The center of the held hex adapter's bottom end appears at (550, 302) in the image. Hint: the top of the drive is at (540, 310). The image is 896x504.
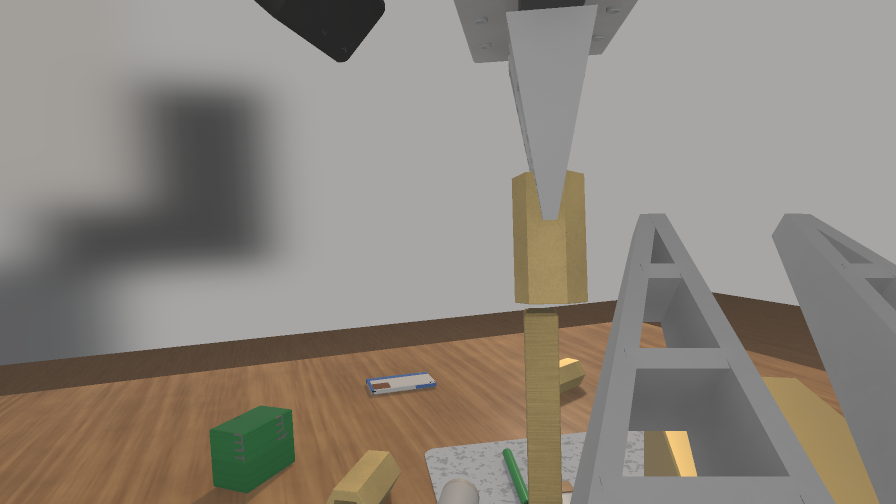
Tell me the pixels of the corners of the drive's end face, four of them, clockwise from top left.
(525, 308), (553, 307), (555, 312), (526, 313)
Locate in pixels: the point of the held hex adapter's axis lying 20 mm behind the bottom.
(549, 249)
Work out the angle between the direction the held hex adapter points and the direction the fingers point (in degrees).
9
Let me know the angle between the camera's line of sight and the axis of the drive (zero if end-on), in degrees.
79
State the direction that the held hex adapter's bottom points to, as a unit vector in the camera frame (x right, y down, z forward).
[0.02, 1.00, -0.03]
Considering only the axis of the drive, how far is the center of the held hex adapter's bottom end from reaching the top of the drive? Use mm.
3 mm
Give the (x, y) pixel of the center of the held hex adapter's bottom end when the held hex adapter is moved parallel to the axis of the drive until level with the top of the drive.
(551, 310)
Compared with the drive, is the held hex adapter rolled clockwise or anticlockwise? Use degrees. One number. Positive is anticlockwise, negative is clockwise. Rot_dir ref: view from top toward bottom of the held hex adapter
-8
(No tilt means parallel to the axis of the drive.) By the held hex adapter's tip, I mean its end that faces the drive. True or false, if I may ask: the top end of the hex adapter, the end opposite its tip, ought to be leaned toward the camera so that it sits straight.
True
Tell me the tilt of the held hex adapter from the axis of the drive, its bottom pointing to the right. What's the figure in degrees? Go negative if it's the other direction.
0
